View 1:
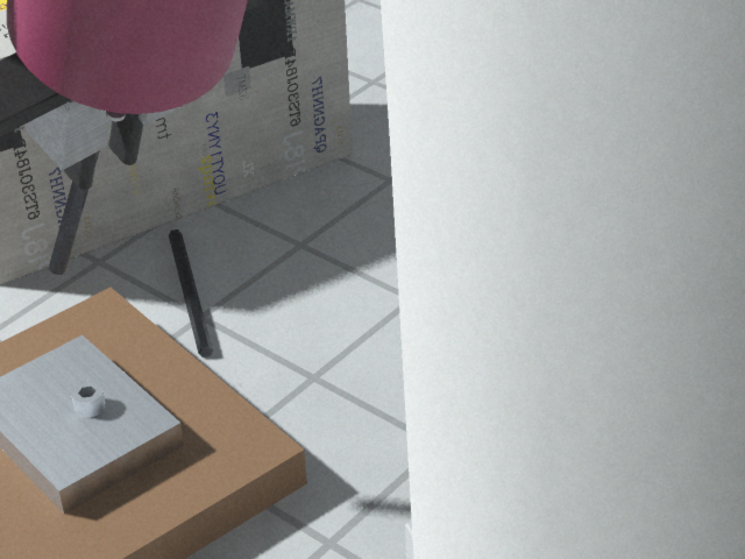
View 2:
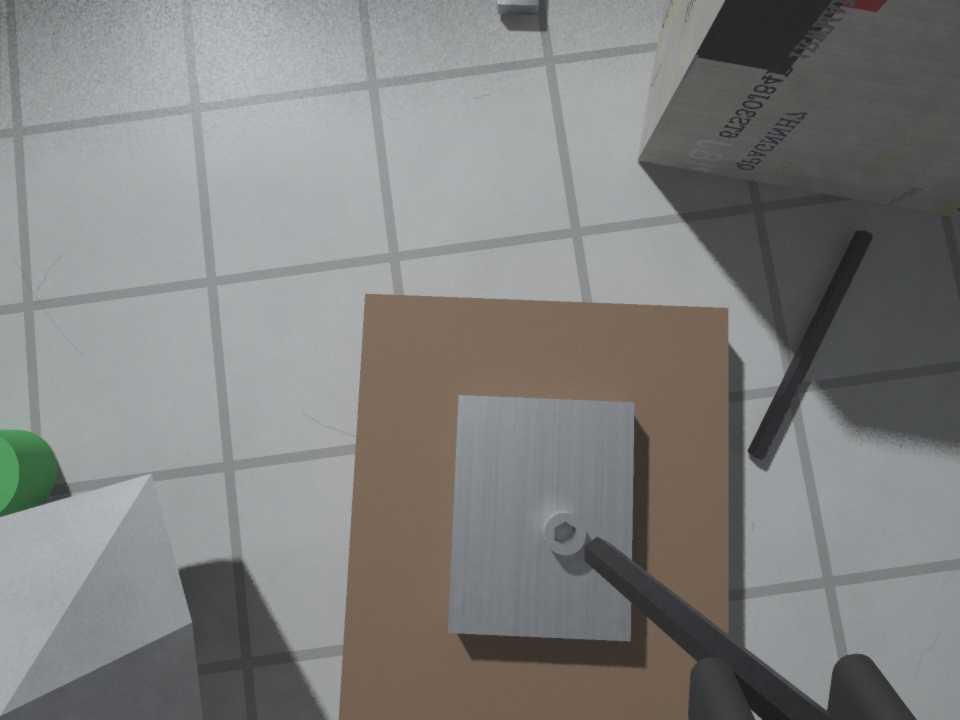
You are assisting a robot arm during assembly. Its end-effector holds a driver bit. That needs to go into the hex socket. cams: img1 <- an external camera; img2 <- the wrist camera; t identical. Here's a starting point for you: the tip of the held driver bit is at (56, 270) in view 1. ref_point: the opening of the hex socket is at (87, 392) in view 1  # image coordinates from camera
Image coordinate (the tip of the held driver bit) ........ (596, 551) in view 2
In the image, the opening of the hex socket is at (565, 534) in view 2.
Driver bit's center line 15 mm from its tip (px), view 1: (67, 230)
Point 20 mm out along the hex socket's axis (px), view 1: (77, 342)
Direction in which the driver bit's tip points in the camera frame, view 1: [-0.33, 0.77, 0.55]
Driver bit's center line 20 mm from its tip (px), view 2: (661, 605)
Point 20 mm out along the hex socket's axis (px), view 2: (576, 548)
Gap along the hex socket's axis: 45.6 mm
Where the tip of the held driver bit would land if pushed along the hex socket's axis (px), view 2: (564, 517)
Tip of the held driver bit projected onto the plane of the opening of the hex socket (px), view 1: (79, 386)

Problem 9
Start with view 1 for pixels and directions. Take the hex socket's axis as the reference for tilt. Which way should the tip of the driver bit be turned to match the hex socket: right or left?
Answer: Right

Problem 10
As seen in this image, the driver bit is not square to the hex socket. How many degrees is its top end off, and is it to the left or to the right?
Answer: 21.0 degrees, to the right

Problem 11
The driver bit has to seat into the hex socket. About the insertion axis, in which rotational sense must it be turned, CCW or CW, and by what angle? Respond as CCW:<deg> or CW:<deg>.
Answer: CW:4.3

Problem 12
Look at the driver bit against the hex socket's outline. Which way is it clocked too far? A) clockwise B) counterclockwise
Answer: B

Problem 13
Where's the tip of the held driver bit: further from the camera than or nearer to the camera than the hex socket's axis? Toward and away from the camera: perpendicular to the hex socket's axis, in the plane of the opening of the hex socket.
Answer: Further

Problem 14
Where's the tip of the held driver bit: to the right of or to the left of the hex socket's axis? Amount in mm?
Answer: Left, 1.8 mm

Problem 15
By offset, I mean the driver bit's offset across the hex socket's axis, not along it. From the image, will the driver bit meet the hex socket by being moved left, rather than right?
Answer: No
